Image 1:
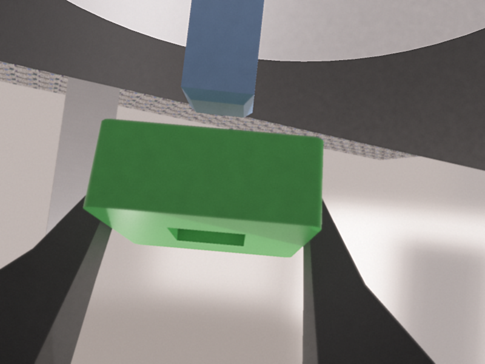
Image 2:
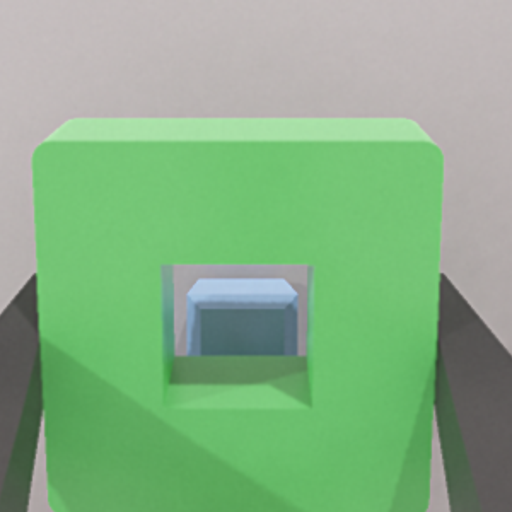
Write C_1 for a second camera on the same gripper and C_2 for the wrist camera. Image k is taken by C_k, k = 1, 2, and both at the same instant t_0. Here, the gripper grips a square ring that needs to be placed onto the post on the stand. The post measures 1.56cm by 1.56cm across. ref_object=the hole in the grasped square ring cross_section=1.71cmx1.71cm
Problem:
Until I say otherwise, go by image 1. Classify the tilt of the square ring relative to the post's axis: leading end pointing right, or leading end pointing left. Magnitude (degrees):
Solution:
0 degrees
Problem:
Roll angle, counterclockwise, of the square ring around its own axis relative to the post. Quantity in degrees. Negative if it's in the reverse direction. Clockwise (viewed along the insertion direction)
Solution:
0
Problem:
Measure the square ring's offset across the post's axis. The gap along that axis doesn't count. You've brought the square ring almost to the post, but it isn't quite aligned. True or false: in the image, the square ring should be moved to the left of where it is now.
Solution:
True
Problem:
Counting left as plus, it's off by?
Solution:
-1.0 mm
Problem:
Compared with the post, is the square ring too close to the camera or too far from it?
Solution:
Too far
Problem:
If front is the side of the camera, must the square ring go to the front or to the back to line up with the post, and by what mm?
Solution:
To the front, 8.7 mm.
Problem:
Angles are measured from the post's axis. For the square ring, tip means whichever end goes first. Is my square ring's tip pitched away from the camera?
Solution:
Yes.
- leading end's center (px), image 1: x=216, y=165
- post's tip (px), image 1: x=218, y=109
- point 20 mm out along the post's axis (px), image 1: x=208, y=195
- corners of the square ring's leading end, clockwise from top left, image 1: x=98, y=116, x=325, y=136, x=293, y=197, x=145, y=184
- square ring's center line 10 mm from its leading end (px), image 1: x=212, y=204
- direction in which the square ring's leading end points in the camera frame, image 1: [0.08, -0.95, 0.30]
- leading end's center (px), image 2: x=240, y=292
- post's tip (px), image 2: x=242, y=350
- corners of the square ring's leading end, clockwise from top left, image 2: x=58, y=118, x=422, y=118, x=409, y=455, x=72, y=453
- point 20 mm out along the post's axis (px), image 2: x=242, y=368
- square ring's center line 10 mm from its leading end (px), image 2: x=238, y=316
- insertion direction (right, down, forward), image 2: [0.00, -0.02, 1.00]
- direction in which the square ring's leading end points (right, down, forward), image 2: [0.02, -0.25, 0.97]
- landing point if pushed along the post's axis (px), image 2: x=240, y=287
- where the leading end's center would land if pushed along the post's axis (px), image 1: x=221, y=118
